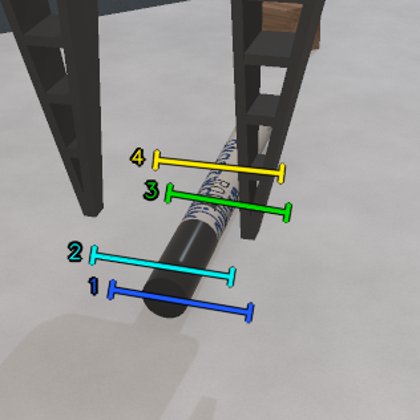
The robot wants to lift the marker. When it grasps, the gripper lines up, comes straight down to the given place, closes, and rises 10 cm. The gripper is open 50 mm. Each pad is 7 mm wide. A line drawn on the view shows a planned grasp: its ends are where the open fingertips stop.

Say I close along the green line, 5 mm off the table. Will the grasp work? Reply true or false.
true
